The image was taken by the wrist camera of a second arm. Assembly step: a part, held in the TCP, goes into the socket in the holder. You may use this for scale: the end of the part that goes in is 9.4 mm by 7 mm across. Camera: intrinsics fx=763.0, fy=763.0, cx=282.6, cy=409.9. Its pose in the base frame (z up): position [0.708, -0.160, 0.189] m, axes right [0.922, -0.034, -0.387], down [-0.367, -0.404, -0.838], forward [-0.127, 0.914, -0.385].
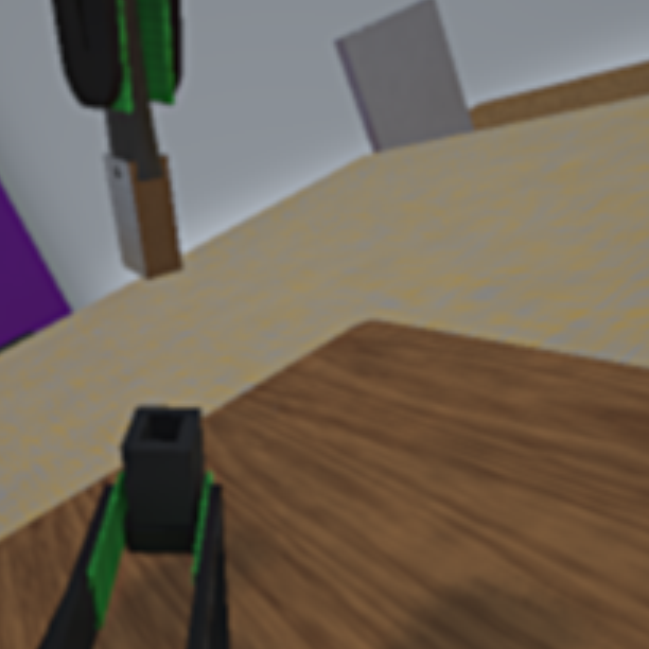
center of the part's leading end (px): [152, 268]
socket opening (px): [162, 427]
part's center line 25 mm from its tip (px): [128, 117]
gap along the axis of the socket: 30.3 mm
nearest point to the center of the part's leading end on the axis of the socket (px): [147, 276]
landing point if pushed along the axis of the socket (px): [166, 417]

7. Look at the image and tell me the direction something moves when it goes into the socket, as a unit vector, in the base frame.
[-0.38, 0.13, -0.92]

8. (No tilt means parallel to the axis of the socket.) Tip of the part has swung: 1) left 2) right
2

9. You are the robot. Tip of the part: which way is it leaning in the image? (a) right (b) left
a

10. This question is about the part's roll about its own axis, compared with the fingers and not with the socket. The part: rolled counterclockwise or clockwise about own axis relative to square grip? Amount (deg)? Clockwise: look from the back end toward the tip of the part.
Can't tell exactly from this view: probably between 24° clockwise and 4° counterclockwise. I'd look again from closer, or from another side.

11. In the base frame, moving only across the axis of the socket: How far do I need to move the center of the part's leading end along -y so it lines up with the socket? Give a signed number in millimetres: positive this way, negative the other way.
+3.6

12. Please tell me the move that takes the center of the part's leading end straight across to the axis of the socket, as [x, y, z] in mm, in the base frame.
[-0.6, -3.6, -0.2]

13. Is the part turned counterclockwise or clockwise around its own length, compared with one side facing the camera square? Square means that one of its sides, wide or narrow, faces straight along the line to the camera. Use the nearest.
counterclockwise

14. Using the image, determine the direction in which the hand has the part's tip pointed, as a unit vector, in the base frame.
[-0.32, 0.12, -0.94]

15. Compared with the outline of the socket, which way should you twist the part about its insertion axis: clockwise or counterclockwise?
Twist it clockwise.

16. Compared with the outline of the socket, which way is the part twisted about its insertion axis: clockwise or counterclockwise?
It's twisted counterclockwise.

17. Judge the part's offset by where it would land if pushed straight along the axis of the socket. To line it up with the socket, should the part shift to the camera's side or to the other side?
the camera's side
